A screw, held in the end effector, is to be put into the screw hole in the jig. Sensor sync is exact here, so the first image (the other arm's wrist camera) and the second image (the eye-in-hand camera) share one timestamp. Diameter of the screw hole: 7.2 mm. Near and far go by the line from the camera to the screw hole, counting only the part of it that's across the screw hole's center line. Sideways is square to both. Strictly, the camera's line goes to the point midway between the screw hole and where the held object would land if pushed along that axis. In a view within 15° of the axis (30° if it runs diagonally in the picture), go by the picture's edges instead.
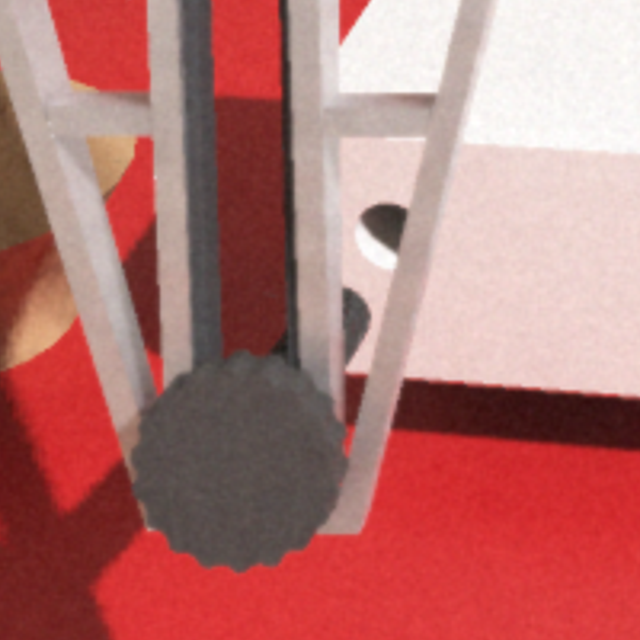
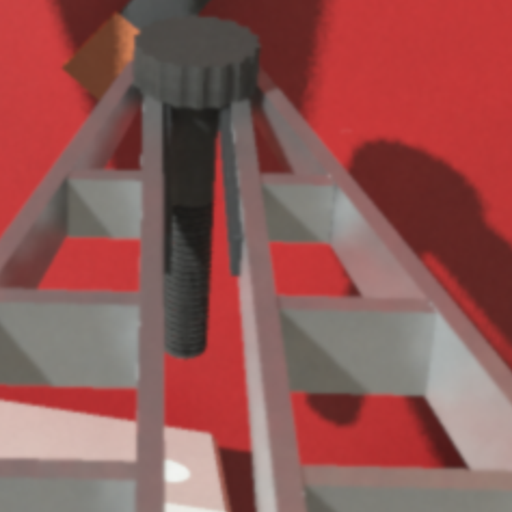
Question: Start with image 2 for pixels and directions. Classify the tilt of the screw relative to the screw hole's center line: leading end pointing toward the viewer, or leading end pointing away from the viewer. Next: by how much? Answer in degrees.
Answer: 19.6 degrees away
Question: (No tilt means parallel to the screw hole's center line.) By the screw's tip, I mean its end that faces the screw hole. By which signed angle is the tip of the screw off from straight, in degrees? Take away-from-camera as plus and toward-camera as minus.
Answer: +19.6°
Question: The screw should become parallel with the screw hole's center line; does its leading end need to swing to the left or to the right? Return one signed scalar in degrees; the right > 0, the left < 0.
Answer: -6.4
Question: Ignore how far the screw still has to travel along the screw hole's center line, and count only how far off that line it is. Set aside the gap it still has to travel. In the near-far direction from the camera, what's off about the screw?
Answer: It's too near the camera.
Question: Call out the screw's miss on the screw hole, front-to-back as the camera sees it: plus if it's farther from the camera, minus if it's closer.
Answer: -2.3 mm
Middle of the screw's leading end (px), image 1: [337, 317]
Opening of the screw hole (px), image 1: [392, 236]
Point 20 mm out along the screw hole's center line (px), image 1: [328, 356]
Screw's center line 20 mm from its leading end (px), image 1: [294, 381]
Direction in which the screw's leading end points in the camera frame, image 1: [0.09, -0.15, 0.98]
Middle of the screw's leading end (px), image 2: [184, 346]
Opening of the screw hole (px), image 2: [161, 469]
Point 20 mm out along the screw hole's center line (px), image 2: [188, 320]
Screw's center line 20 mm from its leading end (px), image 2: [189, 209]
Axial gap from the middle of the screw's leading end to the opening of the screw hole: 17.3 mm
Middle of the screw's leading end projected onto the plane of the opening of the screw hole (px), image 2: [160, 476]
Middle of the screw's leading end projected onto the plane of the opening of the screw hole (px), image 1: [392, 215]
